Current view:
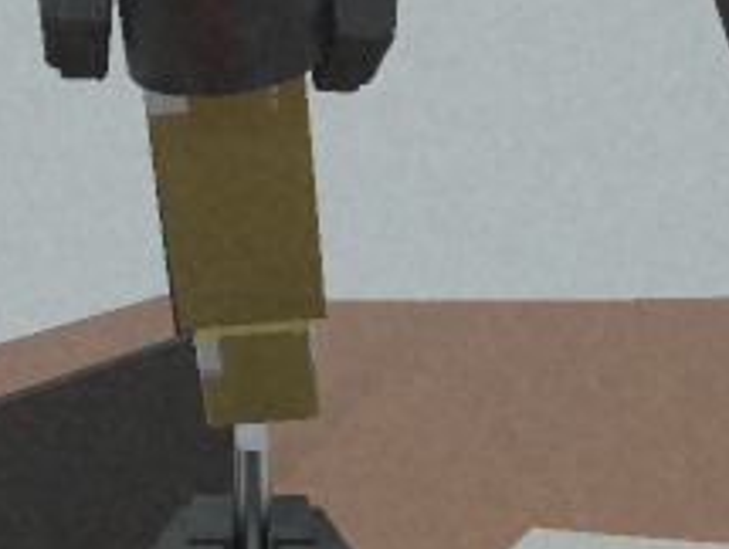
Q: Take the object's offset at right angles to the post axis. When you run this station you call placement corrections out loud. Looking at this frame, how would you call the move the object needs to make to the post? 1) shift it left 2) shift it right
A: 1
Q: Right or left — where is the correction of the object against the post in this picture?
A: Left
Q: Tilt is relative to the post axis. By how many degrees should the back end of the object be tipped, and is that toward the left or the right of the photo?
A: 5.8°, toward the right.
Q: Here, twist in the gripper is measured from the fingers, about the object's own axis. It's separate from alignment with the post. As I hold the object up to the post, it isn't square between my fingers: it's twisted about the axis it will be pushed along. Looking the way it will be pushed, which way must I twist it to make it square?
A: Counterclockwise
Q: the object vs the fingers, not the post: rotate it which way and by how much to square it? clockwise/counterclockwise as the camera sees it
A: counterclockwise, 8.4°
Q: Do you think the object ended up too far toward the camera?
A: No
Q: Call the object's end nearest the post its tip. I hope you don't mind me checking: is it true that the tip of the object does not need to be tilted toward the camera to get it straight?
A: No
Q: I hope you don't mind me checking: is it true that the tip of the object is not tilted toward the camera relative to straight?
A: Yes
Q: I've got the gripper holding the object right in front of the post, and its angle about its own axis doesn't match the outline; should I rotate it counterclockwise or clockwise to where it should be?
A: Rotate it 4.3° counterclockwise.
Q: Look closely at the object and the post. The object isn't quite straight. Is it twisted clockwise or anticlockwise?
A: clockwise
